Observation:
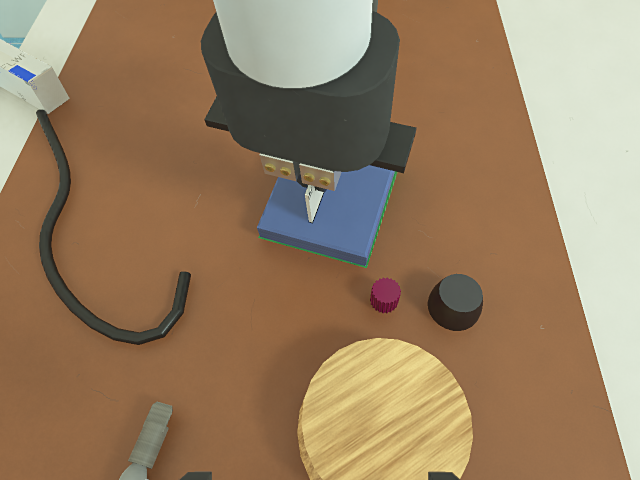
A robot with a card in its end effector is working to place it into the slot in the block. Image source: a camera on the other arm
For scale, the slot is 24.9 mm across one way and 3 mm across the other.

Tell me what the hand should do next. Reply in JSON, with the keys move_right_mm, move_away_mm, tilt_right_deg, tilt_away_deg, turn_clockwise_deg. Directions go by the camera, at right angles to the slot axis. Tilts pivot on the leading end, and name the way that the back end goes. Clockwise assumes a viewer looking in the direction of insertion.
{"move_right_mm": 0.0, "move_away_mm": 0.0, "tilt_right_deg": 0, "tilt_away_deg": 0, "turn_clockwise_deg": 0}
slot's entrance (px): (316, 205)
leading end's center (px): (316, 205)
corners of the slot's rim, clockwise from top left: (320, 188), (325, 189), (312, 223), (308, 222)
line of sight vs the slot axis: 30 deg
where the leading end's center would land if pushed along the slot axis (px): (316, 205)
